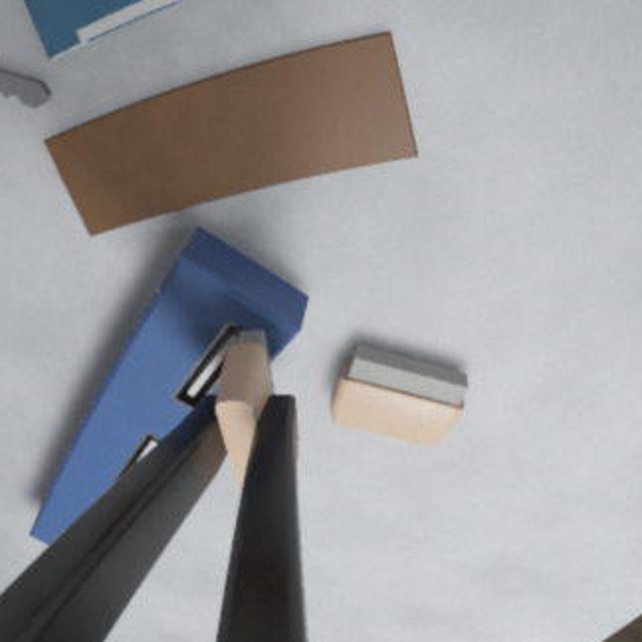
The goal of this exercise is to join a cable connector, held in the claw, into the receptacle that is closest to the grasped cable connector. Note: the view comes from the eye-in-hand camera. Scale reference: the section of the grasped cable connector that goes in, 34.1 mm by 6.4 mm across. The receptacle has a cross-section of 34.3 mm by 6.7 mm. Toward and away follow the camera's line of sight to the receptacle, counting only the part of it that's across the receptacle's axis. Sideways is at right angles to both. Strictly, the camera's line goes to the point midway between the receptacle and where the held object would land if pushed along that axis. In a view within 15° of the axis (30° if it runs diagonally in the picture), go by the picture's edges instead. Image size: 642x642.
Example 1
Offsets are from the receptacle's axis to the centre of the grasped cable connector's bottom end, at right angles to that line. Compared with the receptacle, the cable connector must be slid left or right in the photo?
Left

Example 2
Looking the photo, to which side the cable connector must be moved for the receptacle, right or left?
Left

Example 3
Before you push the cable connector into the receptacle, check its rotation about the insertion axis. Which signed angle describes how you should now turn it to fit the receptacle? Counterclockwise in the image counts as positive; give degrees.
-39.7°
